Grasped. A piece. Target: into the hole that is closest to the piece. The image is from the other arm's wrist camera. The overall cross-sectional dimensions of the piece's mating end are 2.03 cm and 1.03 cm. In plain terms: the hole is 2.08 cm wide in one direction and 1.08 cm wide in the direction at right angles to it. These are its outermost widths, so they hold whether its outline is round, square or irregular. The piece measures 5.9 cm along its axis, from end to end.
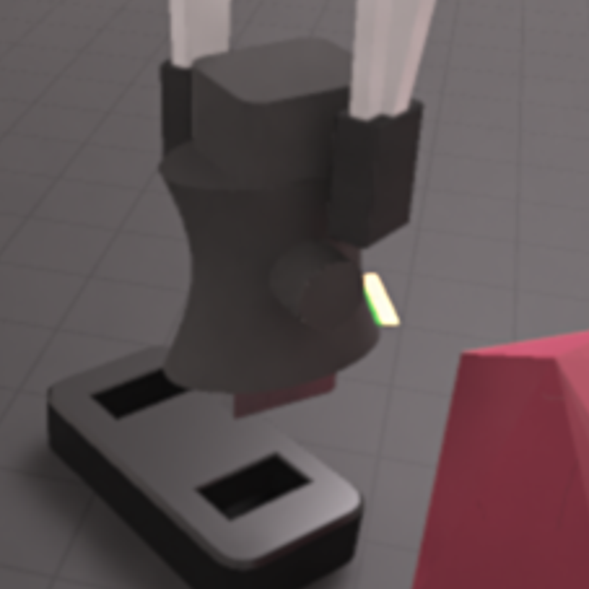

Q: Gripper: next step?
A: Swing the piece's top 3 deg right, pivoting on its lower end. Roll it 12 deg counterclockwise, as seen from its top. Move the piece 1.1 mm left and 4.1 mm farther from the camera. Then slide it straight in.

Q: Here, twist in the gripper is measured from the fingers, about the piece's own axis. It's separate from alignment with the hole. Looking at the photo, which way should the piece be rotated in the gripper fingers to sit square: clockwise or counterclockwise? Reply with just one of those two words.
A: counterclockwise

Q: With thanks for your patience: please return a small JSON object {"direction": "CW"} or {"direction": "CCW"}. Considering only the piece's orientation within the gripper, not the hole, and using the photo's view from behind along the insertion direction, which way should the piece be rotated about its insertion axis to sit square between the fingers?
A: {"direction": "CCW"}

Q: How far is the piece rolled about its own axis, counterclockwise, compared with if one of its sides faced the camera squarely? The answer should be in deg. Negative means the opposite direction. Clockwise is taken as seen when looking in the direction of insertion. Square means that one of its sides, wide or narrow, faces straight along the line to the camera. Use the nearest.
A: 30

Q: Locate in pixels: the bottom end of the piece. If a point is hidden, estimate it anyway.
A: (271, 391)

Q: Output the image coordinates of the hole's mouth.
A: (254, 485)

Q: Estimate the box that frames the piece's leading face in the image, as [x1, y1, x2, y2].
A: [211, 364, 331, 419]

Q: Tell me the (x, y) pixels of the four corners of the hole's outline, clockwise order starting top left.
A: (195, 489), (276, 452), (311, 481), (230, 519)

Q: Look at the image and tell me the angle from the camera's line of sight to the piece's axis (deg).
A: 55

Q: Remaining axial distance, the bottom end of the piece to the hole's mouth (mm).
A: 25.8 mm

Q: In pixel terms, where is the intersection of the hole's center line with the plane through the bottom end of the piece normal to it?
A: (266, 378)

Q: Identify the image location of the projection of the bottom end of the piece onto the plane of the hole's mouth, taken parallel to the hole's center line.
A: (258, 499)
